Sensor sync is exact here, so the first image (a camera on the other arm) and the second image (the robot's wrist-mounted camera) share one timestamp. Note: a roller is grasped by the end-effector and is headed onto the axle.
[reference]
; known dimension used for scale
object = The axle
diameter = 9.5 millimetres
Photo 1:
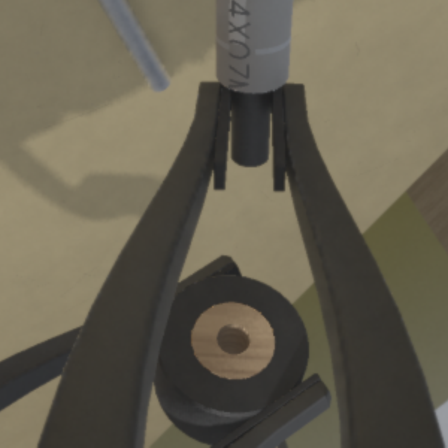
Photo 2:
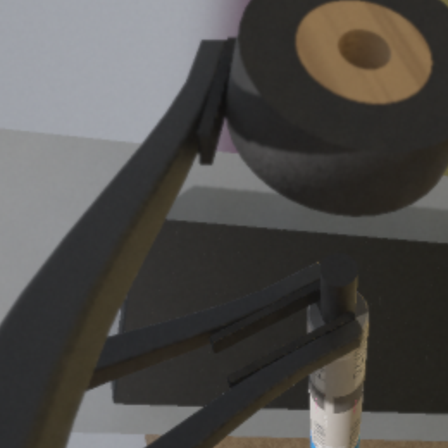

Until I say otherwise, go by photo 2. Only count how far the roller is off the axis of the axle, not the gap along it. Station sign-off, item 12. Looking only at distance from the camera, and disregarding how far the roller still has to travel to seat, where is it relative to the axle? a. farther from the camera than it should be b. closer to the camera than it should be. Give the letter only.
b
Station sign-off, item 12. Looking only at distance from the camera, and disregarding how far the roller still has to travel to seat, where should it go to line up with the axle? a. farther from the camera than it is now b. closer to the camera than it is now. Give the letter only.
a
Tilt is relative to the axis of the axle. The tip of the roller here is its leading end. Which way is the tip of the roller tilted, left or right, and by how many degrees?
Left, 11 degrees
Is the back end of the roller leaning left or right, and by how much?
Right, 11°
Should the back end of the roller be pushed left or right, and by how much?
Left, 11°
